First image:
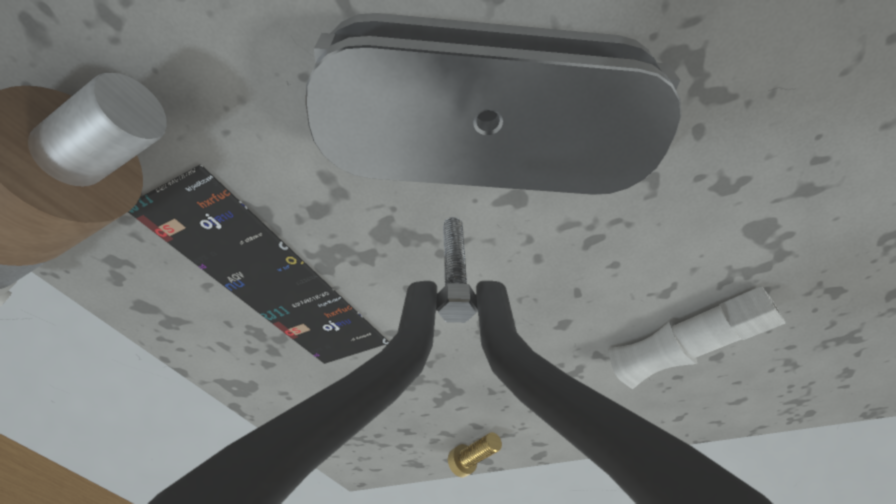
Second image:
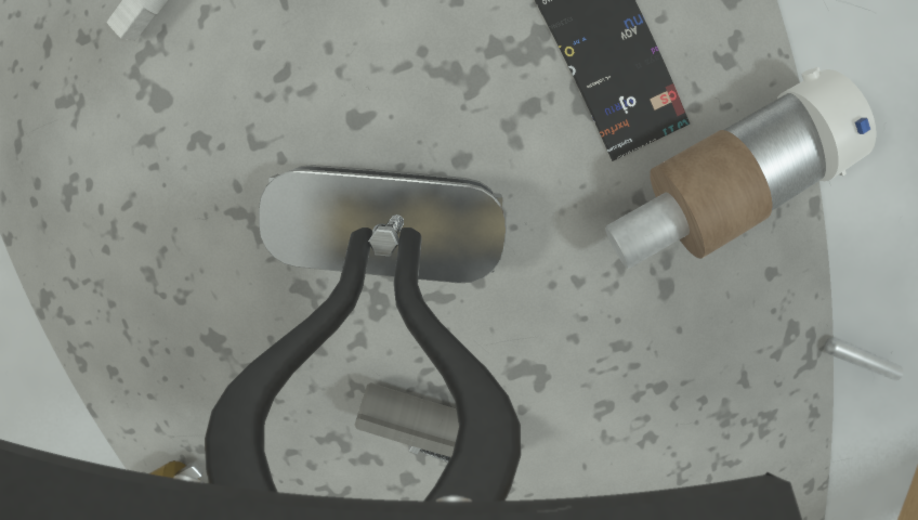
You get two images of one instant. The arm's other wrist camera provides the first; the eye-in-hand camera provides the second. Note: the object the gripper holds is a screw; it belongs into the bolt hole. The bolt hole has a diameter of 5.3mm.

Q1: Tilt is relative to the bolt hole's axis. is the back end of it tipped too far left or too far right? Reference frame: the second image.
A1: left
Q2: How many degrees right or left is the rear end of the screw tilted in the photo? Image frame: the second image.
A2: 2° left.
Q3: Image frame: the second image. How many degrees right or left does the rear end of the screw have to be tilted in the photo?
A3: 2° right.
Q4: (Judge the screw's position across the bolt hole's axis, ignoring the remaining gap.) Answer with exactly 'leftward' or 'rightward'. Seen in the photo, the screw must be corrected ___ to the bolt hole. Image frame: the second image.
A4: leftward
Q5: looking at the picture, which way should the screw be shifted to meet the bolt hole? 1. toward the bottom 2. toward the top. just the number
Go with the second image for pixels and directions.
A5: 1
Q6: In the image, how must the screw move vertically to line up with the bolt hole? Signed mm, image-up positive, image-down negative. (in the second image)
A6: -9.0 mm
